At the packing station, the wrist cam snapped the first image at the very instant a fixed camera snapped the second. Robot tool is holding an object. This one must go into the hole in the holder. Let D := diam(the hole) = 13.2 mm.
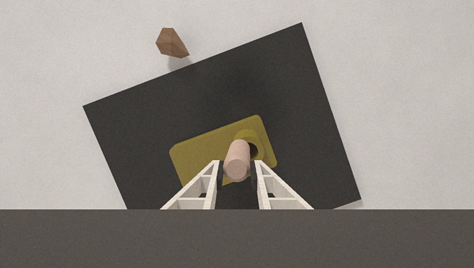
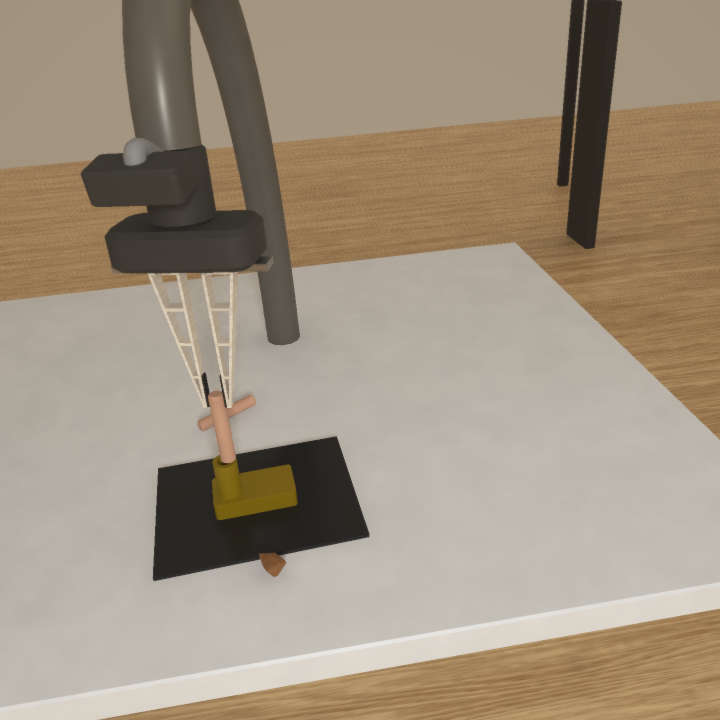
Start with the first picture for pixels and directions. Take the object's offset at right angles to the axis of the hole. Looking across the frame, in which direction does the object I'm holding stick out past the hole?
To the left.

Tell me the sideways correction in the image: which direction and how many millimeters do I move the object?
Right, 5.5 mm

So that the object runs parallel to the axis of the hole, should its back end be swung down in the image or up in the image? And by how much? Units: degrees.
4° down

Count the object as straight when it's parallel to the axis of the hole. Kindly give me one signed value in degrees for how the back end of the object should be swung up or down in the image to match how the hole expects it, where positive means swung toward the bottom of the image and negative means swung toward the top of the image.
+4°

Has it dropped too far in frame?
No

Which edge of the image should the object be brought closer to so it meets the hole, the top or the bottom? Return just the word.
bottom

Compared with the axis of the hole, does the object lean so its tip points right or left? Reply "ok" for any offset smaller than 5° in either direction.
ok
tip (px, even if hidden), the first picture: (239, 148)
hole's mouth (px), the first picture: (248, 152)
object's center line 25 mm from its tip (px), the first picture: (238, 154)
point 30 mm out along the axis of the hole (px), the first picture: (249, 162)
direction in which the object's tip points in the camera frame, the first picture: [0.03, -0.09, 1.00]
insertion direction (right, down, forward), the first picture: [0.01, -0.16, 0.99]
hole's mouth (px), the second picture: (224, 460)
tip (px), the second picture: (228, 459)
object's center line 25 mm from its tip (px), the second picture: (224, 437)
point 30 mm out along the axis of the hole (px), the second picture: (218, 432)
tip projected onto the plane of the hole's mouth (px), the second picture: (229, 462)
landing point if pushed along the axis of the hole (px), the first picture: (239, 147)

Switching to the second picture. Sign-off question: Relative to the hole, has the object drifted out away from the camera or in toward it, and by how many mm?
In toward the camera, 5.0 mm

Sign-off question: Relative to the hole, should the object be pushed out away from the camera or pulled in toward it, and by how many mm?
Out away from the camera, 5.0 mm
